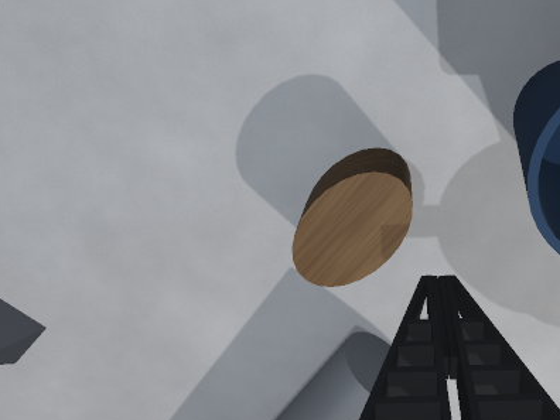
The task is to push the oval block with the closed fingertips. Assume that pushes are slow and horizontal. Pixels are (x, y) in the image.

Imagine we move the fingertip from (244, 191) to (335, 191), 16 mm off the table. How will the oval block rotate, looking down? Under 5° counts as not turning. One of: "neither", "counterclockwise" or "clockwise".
clockwise
